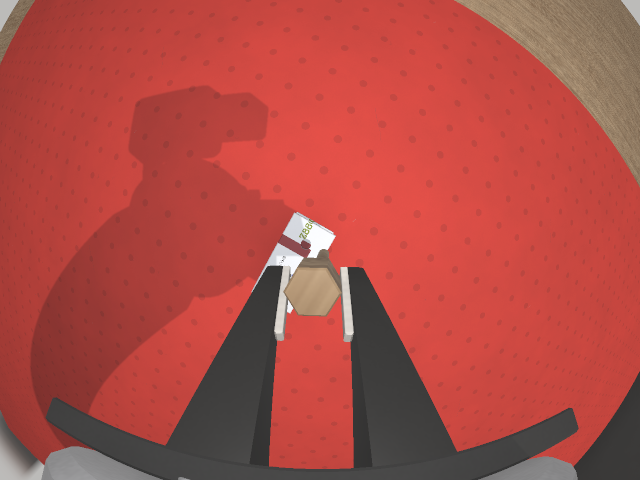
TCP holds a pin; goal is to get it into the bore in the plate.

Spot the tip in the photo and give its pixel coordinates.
(323, 254)
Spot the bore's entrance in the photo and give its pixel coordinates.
(305, 244)
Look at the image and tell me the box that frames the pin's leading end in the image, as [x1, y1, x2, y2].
[318, 248, 329, 259]
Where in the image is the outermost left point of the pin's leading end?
(318, 254)
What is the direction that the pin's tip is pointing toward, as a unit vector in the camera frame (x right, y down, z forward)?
[0.09, -0.12, 0.99]
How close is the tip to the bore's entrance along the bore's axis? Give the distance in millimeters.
Can't tell exactly when looking along the axis: about 26 to 41 mm. A look from the side would settle it.
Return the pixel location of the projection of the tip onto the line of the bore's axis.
(303, 254)
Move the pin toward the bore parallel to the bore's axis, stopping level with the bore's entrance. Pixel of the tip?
(322, 244)
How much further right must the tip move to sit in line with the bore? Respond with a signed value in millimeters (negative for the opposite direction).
-9
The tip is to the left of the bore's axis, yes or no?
No
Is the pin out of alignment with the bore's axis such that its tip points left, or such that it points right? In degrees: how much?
4.5° right
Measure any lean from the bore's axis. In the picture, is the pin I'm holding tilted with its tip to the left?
No
